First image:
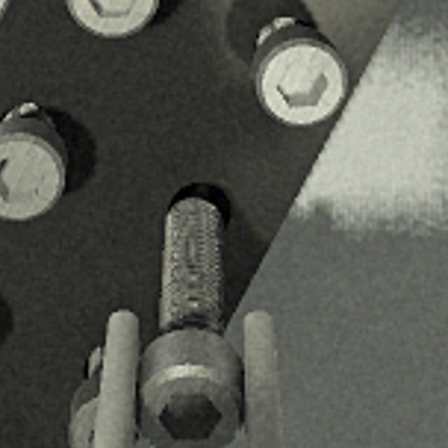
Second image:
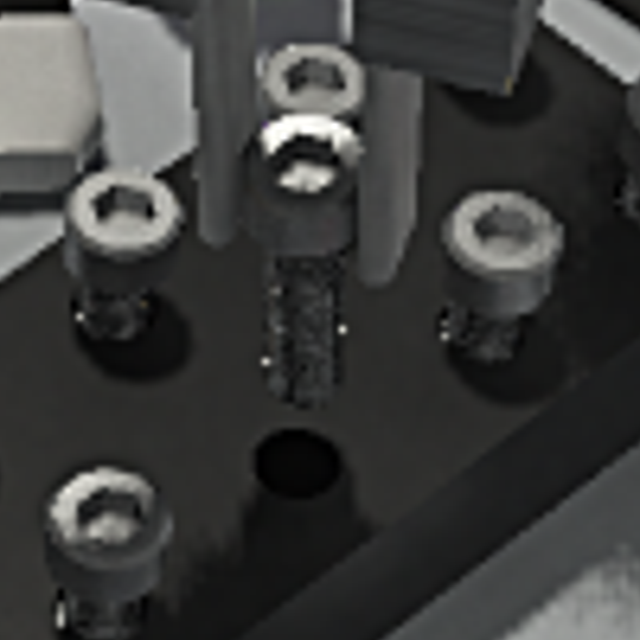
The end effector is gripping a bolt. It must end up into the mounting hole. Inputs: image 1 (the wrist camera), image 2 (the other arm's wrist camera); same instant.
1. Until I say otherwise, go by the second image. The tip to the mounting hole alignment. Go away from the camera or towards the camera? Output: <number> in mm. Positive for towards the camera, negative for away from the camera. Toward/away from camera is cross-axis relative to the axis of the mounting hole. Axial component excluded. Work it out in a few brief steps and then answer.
The second image: tip at (304, 378), mounting hole at (296, 463)
The first image: tip at (194, 221), mounting hole at (199, 212)
Let g be the gap along the axis, d the offset away from the second image's camera, and s the offset to the right in the second image
s ≈ -0.7 mm
In the second image it looks 8.7 mm out along the axis: 0.62 g + 0.79 d = 8.7
In the first image it looks 1.1 mm out along the axis: 0.43 g - 0.9 d - 0.05 s = 1.1
Solving: g = 9.7 mm, d = 3.4 mm
Answer: 3.4
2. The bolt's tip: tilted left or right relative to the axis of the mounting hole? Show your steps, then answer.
Tip at (304, 378)
30 mm back along its center line: (304, 207)
If it were straight, that would be at (338, 181)
The difference has a component of 28.4 px left
At about 10.46 px/mm, that's 28.4 / 10.46 = 2.7 mm
Its tail end leans asin(2.7 / 30) = 5° that way, so its tip points right
Answer: Right
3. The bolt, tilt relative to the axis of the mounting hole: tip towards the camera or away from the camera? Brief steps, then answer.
Tip at (304, 378)
30 mm back along its center line: (304, 207)
If it were straight, that would be at (338, 181)
The difference has a component of 28.3 px towards the camera
At about 7.82 px/mm, that's 28.3 / 7.82 = 3.6 mm
Its tail end leans asin(3.6 / 30) = 7° that way, so its tip points away from the camera
Answer: Away
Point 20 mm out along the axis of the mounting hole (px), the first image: (208, 280)
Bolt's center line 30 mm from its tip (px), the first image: (190, 371)
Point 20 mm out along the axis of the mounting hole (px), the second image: (318, 341)
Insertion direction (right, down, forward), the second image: [-0.02, 0.53, 0.85]
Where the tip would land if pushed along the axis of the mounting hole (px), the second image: (294, 436)
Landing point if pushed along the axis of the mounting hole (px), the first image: (190, 191)
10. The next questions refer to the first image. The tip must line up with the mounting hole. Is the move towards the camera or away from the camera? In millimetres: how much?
Away, 3.5 mm
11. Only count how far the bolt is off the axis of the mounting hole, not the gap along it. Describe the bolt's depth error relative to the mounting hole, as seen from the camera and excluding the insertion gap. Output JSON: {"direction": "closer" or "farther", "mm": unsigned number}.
{"direction": "closer", "mm": 3.5}
